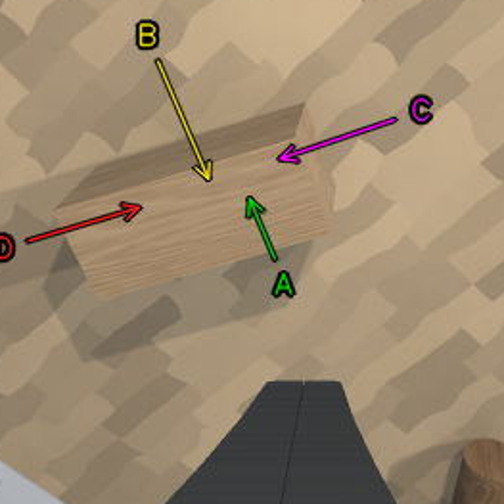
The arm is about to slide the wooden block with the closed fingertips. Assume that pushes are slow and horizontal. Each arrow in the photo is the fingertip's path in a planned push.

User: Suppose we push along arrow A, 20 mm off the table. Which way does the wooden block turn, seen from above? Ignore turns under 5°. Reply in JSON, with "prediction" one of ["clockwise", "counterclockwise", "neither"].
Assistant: {"prediction": "counterclockwise"}
